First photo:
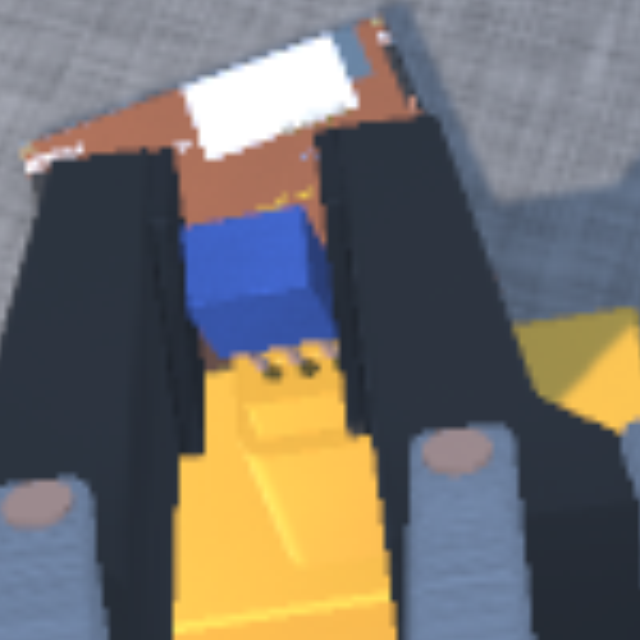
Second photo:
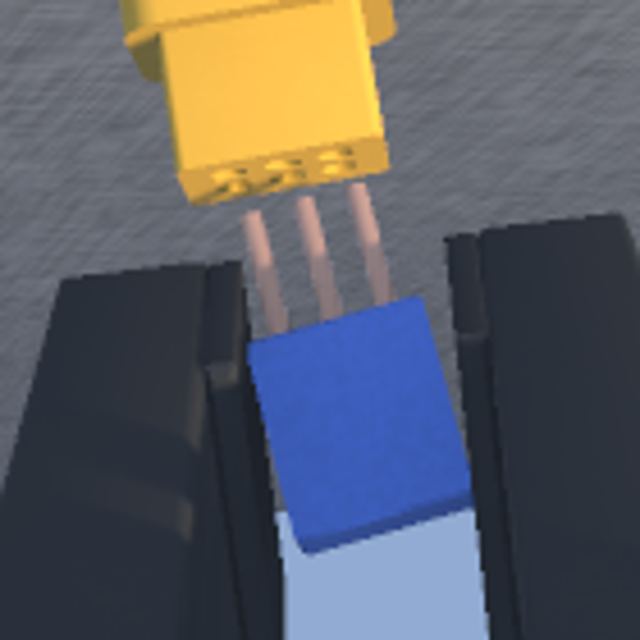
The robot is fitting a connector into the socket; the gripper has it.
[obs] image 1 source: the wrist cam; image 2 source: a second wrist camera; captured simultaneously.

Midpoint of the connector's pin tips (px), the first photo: (295, 342)
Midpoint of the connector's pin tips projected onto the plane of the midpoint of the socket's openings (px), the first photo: (299, 352)
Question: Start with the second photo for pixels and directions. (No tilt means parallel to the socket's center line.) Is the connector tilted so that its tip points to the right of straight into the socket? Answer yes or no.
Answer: no
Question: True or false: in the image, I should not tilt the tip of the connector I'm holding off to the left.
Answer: True
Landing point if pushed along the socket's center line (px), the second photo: (297, 167)
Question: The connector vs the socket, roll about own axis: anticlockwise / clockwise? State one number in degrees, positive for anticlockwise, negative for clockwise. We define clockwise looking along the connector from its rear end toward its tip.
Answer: -0.2
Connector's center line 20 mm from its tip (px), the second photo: (383, 505)
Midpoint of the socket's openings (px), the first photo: (307, 348)
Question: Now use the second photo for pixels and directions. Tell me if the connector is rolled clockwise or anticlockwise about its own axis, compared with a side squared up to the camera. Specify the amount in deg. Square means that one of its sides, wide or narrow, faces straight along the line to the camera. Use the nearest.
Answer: Anticlockwise, 0.7°
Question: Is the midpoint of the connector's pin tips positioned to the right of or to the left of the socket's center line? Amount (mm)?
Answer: Right, 0.8 mm
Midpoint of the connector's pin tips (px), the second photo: (304, 206)
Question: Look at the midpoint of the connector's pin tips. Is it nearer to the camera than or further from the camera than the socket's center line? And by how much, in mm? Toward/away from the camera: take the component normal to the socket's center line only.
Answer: Nearer, 0.3 mm
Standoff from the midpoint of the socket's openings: 2.6 mm
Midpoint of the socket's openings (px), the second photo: (285, 171)
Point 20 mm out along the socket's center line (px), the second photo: (334, 474)
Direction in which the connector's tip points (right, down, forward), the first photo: [0.18, 0.56, 0.81]
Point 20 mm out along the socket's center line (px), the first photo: (280, 265)
